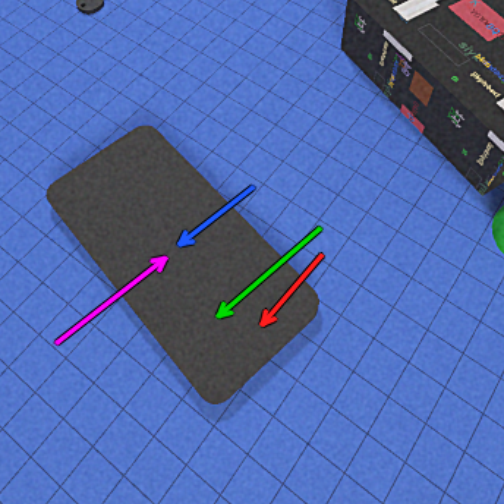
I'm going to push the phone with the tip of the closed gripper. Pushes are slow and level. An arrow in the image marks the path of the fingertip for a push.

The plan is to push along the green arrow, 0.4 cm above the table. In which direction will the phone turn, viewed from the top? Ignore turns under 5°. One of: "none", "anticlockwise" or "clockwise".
clockwise
